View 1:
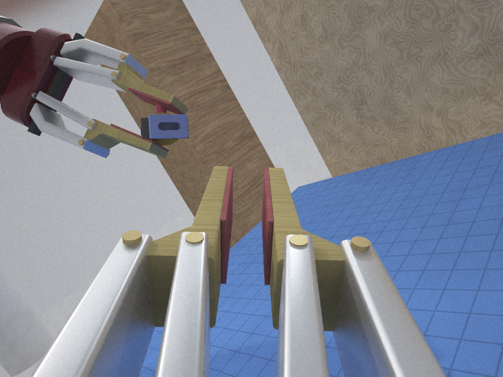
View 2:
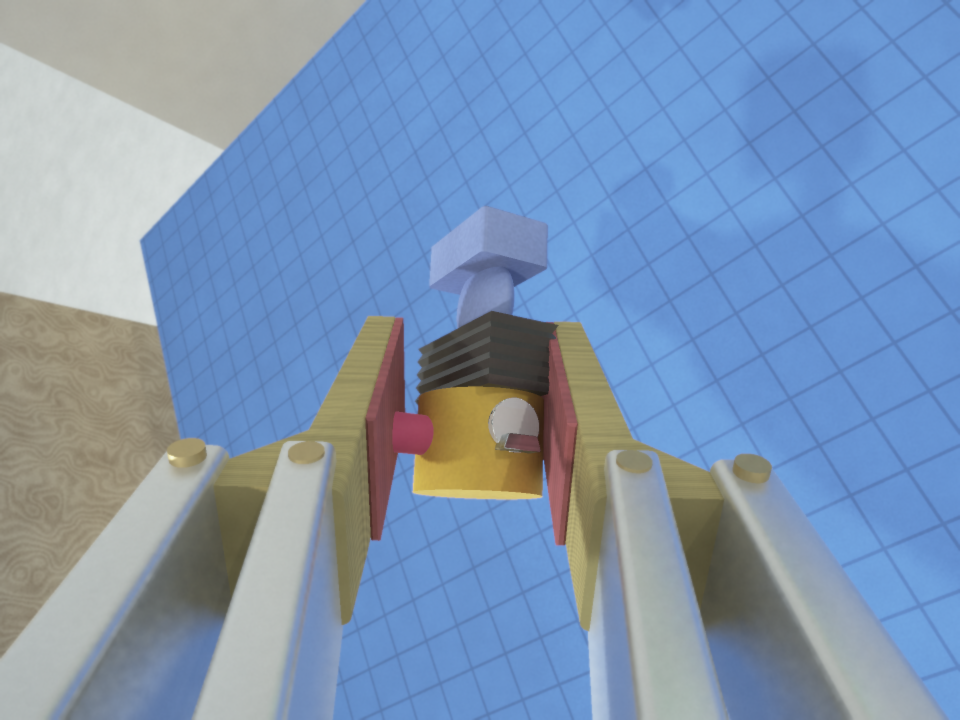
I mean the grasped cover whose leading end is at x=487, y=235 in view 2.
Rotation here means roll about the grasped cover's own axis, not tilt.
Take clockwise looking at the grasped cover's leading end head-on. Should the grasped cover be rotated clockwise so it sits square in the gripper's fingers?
yes
